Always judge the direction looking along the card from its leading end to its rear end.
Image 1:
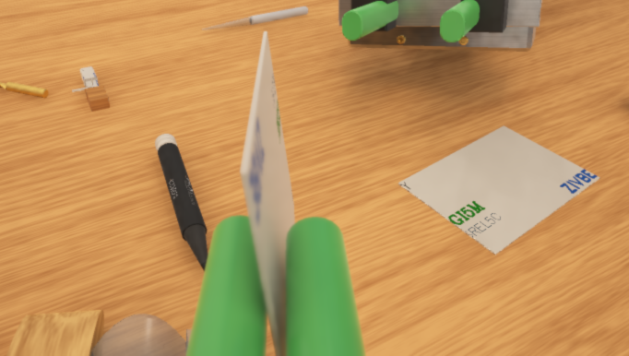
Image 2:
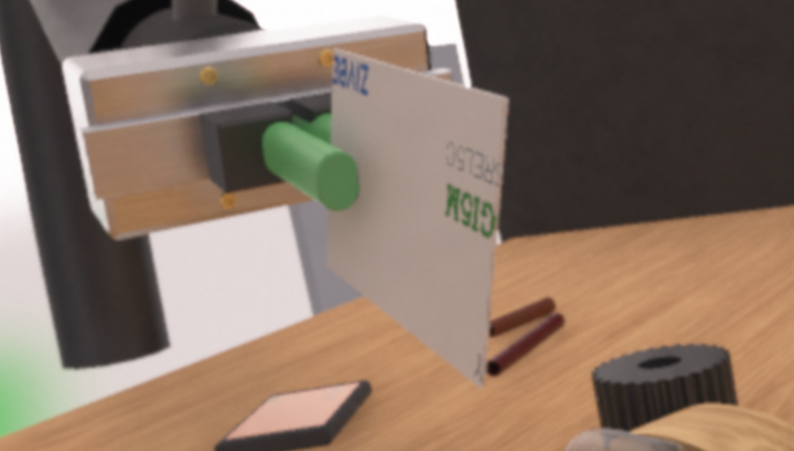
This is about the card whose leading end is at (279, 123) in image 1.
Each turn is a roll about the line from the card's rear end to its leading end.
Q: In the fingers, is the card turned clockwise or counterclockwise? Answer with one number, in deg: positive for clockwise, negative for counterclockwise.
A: +9
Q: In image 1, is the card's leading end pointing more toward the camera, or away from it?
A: Away
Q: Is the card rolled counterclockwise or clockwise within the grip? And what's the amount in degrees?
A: Clockwise, 9°
